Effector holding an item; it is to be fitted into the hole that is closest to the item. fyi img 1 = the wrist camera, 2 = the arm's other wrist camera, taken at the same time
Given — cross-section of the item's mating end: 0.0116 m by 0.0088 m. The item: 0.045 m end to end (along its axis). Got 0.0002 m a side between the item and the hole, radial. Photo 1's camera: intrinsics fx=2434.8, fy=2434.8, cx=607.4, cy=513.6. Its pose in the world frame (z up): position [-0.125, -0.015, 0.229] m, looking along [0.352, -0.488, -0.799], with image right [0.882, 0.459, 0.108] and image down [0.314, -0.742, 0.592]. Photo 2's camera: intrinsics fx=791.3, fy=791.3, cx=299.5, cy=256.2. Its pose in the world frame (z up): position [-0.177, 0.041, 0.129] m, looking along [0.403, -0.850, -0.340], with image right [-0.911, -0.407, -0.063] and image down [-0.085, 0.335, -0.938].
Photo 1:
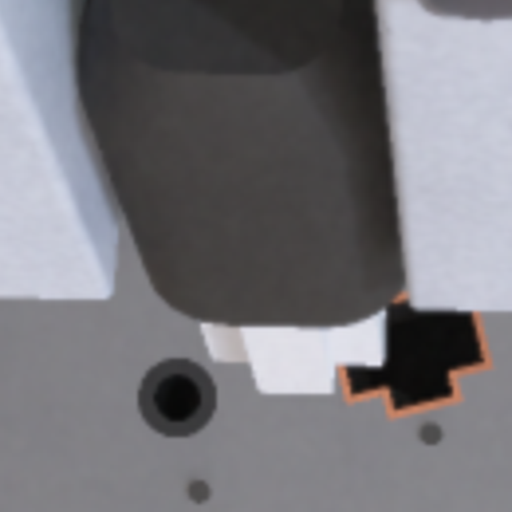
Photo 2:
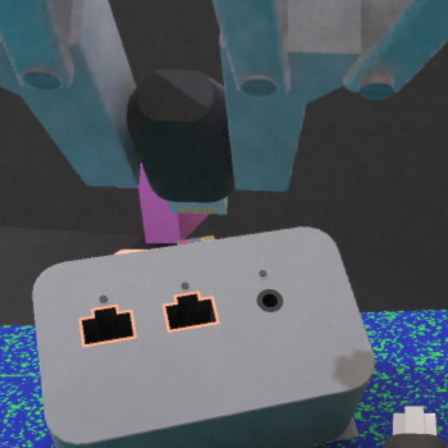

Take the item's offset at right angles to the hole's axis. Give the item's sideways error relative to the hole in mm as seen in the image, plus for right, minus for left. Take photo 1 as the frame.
-1 mm
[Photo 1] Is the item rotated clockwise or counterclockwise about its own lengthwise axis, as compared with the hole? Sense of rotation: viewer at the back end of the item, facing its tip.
clockwise
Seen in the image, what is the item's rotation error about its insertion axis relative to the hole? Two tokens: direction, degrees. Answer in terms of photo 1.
clockwise 15
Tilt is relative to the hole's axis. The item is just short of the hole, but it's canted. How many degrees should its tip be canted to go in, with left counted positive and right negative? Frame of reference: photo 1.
-5°
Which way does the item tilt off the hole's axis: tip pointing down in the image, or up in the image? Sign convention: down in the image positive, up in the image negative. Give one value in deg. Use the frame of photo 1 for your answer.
16
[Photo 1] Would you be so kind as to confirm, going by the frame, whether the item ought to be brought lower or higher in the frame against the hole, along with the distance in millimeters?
Higher, 2 mm
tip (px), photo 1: (300, 319)
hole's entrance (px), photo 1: (408, 340)
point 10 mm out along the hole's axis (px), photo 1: (392, 330)
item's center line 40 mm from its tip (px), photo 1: (238, 44)
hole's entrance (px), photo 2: (190, 314)
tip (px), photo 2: (199, 199)
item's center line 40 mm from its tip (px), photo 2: (179, 111)
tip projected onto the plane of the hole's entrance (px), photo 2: (196, 306)
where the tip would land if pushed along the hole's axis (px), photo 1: (392, 367)
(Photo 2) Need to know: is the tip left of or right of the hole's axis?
right
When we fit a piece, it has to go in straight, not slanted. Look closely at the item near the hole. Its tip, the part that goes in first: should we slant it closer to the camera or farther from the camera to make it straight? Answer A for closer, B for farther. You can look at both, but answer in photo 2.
A
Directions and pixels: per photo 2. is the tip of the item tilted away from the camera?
yes
